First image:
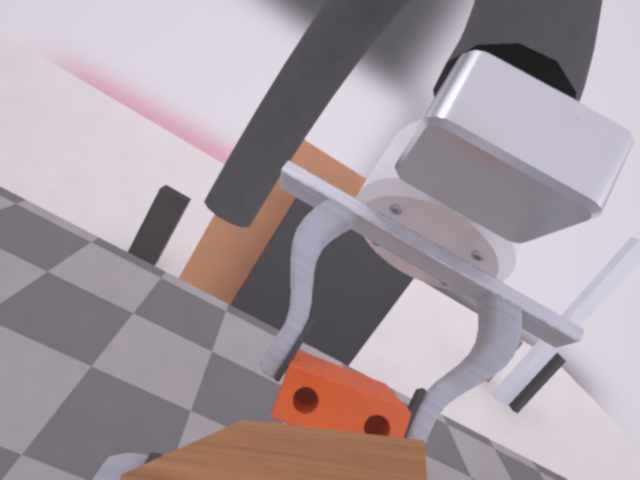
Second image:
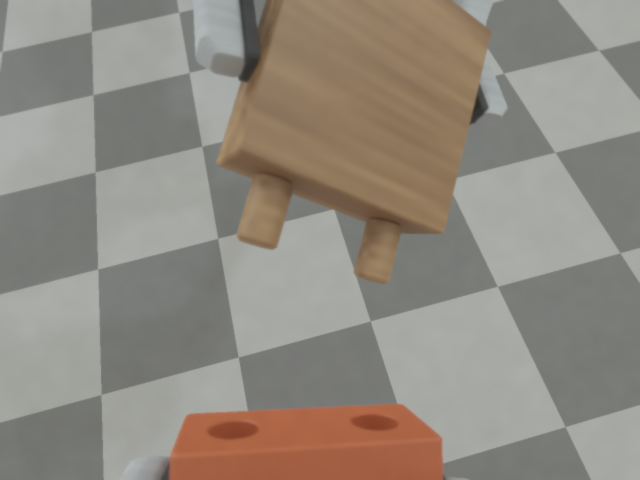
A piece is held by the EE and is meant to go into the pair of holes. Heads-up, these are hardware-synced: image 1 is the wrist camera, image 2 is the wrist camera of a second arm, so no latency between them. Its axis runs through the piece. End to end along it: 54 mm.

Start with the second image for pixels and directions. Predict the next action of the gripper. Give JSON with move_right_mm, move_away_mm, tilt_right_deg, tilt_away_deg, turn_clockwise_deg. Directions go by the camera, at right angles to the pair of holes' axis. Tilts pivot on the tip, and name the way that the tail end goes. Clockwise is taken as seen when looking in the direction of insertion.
{"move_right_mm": -1.5, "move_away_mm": -2.4, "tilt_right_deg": -14, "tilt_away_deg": -3, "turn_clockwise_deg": 18}
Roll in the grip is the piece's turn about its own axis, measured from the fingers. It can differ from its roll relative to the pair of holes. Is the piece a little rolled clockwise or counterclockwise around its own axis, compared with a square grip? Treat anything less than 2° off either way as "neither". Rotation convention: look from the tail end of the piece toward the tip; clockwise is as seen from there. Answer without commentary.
counterclockwise
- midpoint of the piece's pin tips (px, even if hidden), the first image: [337, 449]
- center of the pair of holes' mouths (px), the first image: [341, 414]
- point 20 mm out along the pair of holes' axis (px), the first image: [345, 435]
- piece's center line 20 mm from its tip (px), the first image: [318, 475]
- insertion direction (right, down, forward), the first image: [0.00, 0.14, 0.99]
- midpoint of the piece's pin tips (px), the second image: [317, 263]
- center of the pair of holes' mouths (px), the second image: [306, 424]
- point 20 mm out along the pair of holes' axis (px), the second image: [307, 302]
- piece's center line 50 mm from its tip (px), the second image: [386, 7]
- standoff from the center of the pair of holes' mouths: 26.7 mm
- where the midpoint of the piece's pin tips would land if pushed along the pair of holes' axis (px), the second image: [315, 419]
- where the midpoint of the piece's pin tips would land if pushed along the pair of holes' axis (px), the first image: [332, 418]
